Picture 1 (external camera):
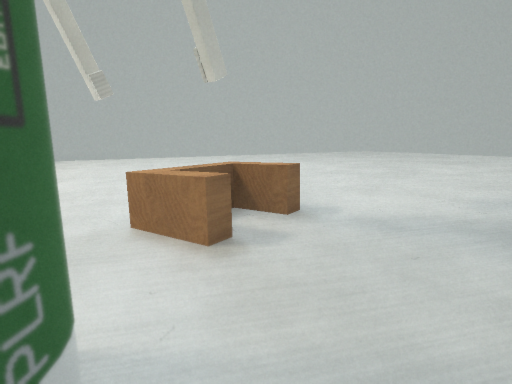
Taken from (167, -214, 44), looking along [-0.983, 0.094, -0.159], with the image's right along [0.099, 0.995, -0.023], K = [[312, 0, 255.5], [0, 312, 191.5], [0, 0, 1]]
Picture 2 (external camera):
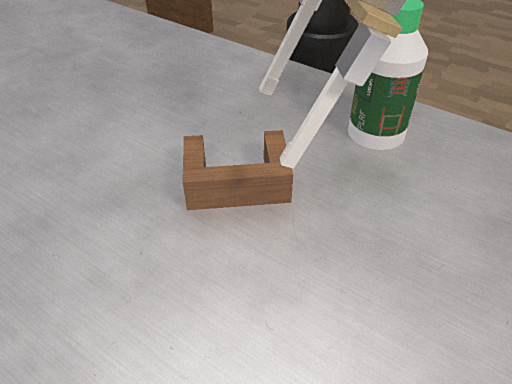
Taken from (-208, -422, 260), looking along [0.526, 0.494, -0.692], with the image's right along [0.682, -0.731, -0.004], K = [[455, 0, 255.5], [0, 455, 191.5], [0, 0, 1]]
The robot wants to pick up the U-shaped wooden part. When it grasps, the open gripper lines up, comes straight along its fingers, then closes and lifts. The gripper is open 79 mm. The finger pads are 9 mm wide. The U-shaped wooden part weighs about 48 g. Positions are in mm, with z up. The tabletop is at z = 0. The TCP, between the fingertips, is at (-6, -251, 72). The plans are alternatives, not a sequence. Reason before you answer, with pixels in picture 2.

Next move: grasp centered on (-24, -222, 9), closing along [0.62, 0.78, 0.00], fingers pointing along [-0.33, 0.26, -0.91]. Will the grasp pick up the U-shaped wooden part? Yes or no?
Open fingertips: (227, 152) and (237, 218)
Their height above the table: 9 mm
Way in: clear.
The fingers overlap it by 25 mm from their tips.
Width at the pads: 15 mm
Once gripped, the pads press on it head-on.
Weight: about 48 g
Center of mass: (237, 174)
The pads can hold that.
Answer: Yes

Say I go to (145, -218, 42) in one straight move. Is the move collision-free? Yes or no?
Path of the gripper's tip: (274, 124) to (352, 69)
Height above the table: 72 mm to 42 mm
After 121 mm, a finger hits the bottle at (385, 61).
Answer: No

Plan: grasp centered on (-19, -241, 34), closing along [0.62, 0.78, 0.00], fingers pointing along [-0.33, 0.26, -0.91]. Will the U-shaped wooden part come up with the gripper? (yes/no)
Open fingertips: (245, 136) and (260, 204)
Their height above the table: 34 mm
Way in: clear.
Between the pads: nothing. They close 2 mm short of it.
Answer: no

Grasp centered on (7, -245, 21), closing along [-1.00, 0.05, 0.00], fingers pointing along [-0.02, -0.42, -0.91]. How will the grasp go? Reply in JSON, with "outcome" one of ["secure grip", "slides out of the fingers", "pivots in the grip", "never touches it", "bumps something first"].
Open fingertips: (242, 190) and (310, 145)
Their height above the table: 21 mm
Way in: a finger hits the U-shaped wooden part at (230, 179).
Answer: {"outcome": "bumps something first"}

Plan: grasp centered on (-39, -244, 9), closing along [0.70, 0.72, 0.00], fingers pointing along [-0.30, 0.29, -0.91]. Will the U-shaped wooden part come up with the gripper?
Open fingertips: (237, 172) and (239, 245)
Their height above the table: 9 mm
Way in: clear.
The fingers overlap it by 25 mm from their tips.
Width at the pads: 16 mm
Once gripped, the pads press on it head-on.
Weight: about 48 g
Center of mass: (237, 174)
The pads can hold that.
Answer: Yes
